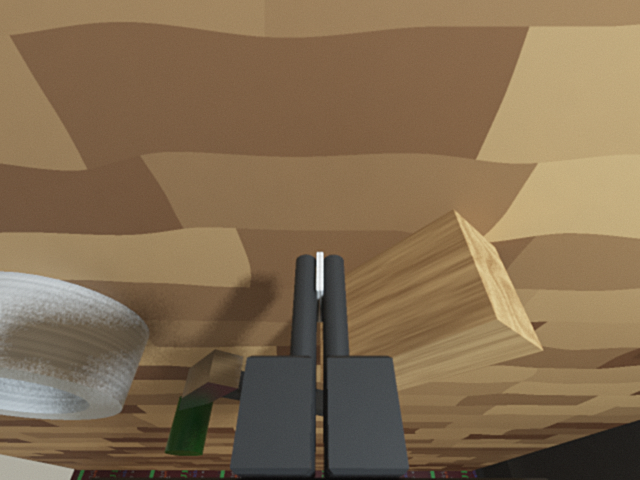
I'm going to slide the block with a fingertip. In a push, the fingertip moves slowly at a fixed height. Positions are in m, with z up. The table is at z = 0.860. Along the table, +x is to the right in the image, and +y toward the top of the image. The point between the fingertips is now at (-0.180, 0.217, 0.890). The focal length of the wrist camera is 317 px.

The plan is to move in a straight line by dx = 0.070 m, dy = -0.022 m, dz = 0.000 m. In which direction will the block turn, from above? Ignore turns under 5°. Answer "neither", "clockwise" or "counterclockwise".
clockwise

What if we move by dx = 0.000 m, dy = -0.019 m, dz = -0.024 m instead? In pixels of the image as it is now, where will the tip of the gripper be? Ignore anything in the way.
(319, 253)

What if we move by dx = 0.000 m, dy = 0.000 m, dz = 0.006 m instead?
(319, 282)

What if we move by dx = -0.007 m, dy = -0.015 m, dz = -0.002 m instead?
(303, 289)

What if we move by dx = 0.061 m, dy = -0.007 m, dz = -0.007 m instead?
(469, 267)

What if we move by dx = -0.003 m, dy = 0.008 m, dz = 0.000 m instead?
(310, 257)
